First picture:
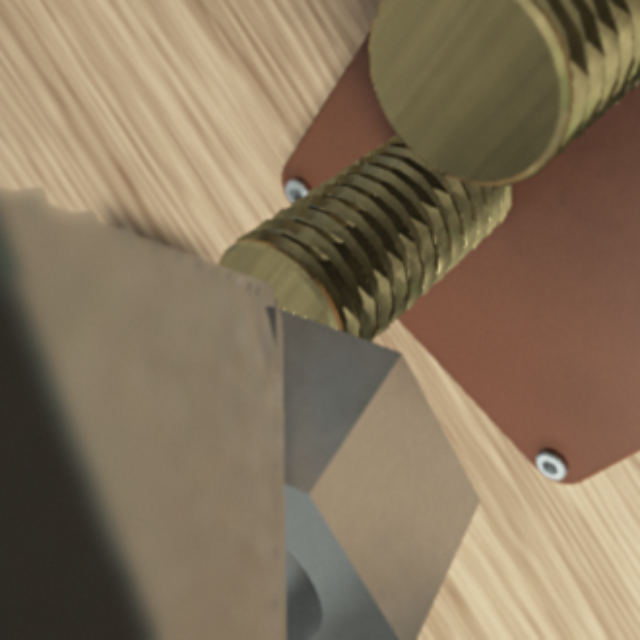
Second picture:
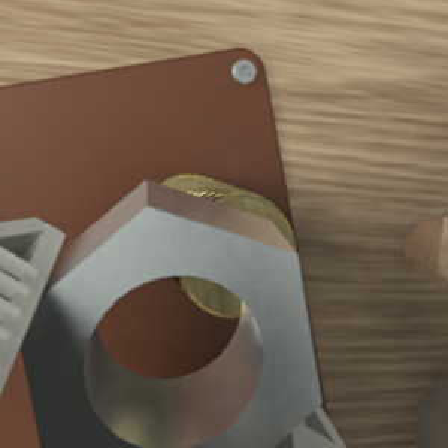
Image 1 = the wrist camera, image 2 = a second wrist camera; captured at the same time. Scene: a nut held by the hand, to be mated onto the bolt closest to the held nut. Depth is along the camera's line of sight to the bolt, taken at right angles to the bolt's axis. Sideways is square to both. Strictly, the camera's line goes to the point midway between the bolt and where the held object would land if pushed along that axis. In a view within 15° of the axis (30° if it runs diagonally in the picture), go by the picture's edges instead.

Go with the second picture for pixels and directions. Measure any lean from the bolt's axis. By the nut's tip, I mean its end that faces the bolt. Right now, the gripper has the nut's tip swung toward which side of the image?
Right
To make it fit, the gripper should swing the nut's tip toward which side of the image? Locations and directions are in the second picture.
Left
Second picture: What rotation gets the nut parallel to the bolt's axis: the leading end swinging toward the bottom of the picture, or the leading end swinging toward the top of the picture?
down
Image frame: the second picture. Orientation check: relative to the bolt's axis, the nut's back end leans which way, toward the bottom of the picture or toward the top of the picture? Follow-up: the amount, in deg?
down, 5 degrees
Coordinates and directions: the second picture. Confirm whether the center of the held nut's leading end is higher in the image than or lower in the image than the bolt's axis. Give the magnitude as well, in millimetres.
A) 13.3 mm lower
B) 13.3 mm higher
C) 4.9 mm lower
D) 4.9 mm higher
C
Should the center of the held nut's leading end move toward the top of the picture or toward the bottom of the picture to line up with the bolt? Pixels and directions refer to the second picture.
up
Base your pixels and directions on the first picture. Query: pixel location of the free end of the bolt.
x=273, y=317
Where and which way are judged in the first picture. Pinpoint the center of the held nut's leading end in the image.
x=319, y=431
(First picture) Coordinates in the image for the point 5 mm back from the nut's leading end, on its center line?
x=294, y=466
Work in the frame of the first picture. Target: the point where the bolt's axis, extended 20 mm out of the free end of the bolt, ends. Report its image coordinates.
x=134, y=426
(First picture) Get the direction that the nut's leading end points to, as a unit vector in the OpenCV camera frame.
[0.40, -0.49, 0.78]
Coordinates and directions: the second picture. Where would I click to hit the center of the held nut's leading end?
x=169, y=307
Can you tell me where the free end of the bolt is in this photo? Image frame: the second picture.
x=239, y=256
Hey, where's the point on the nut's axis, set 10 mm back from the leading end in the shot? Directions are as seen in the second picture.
x=173, y=337
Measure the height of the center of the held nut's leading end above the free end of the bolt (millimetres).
6.9 mm
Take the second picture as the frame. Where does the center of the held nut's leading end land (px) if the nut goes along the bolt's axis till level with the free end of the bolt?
x=161, y=295
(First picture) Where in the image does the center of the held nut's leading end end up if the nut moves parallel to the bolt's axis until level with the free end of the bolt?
x=358, y=392
